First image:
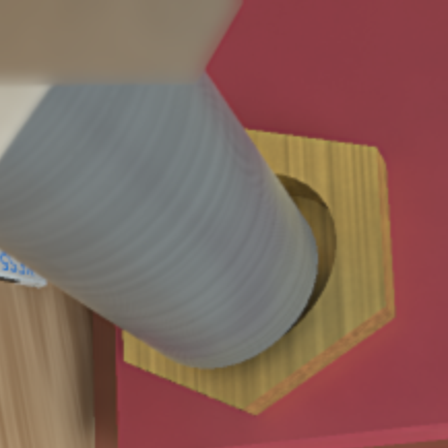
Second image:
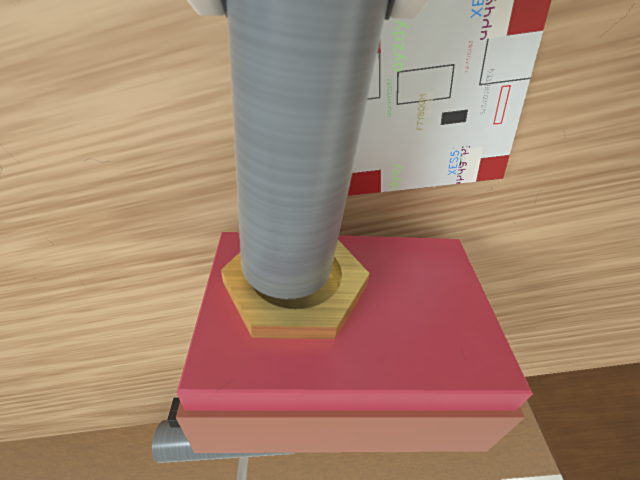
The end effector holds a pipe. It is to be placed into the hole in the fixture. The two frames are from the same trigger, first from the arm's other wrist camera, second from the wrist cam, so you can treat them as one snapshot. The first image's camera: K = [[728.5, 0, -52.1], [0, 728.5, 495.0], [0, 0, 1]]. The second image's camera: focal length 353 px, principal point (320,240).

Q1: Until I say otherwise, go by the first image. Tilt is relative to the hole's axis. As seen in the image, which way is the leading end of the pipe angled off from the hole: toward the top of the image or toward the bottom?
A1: bottom
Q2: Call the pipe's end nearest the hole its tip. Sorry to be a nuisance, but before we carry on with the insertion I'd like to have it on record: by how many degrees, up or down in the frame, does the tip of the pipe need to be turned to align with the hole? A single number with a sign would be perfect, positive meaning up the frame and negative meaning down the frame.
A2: +3°
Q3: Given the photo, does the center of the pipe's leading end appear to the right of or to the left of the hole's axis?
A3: left
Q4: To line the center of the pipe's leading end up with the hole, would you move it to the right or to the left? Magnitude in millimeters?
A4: right, 2.1 mm
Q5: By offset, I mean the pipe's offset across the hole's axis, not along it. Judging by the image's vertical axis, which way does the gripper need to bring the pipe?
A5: Up
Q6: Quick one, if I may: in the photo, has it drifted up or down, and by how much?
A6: Down, 3.6 mm
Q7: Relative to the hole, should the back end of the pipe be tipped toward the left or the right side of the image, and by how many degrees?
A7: Toward the left side, 2 degrees
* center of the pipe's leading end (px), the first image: (220,281)
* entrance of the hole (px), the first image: (236,265)
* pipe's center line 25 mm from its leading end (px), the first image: (167,230)
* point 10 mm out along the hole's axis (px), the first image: (216,249)
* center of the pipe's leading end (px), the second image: (287,262)
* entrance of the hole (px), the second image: (296,271)
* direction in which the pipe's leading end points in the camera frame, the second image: [-0.12, 0.72, 0.69]
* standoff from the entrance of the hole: 3.1 mm
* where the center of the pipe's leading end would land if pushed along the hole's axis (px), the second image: (287,267)
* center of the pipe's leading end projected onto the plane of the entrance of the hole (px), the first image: (226,285)
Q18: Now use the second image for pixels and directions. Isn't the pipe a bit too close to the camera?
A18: No
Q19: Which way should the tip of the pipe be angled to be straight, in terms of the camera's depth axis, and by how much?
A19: Toward the camera, 2°
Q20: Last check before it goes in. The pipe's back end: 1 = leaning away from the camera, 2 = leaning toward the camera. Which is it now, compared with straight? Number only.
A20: 2
